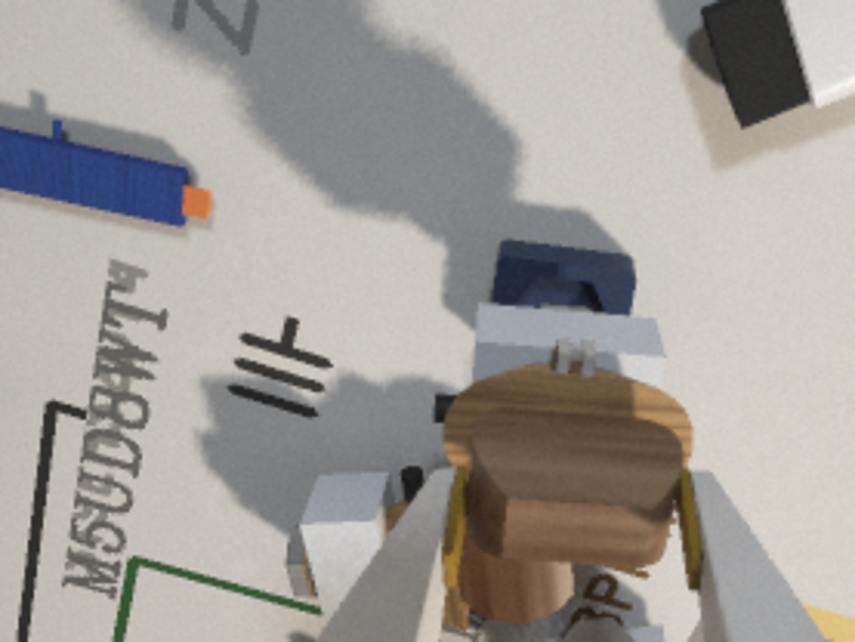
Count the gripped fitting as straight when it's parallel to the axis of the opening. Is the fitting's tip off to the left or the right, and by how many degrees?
The left, 2°
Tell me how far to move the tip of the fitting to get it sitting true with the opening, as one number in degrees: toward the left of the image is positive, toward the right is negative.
-2°
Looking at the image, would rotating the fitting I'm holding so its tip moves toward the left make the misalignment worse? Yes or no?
Yes
